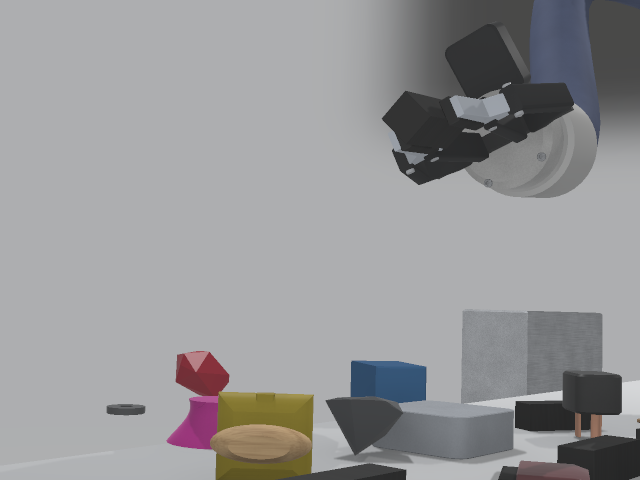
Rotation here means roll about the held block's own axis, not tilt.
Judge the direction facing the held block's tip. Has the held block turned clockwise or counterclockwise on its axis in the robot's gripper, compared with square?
counterclockwise
